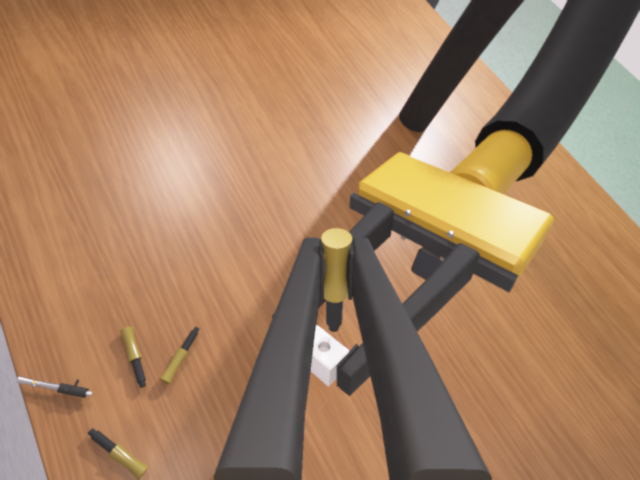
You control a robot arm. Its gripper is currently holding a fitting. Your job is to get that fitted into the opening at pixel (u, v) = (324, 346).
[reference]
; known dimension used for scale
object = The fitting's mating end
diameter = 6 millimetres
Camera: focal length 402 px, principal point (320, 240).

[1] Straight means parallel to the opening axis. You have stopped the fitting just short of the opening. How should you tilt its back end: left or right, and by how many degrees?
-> Right, 2.2°
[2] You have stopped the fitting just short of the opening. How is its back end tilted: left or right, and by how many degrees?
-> Left, 2.2°
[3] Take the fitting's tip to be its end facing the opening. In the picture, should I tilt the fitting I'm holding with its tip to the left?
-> Yes
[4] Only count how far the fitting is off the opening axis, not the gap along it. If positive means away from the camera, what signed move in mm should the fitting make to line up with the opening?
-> -9.5 mm
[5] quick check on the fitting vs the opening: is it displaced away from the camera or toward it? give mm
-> away from the camera, 9.5 mm
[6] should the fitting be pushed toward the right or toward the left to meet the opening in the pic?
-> toward the left
